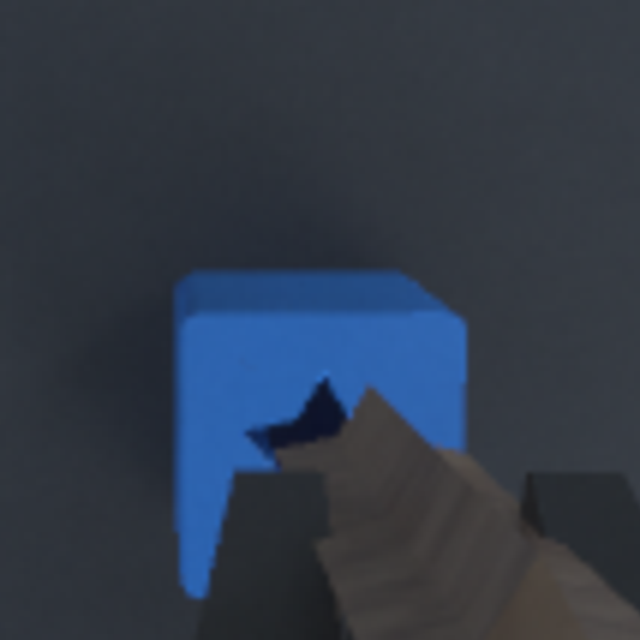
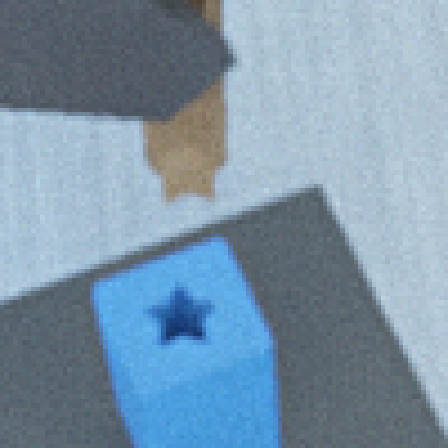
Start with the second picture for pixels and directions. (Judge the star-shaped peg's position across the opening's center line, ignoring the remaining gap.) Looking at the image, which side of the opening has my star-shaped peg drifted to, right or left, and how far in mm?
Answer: Right, 3 mm
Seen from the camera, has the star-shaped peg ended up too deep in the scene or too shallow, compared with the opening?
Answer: Too deep
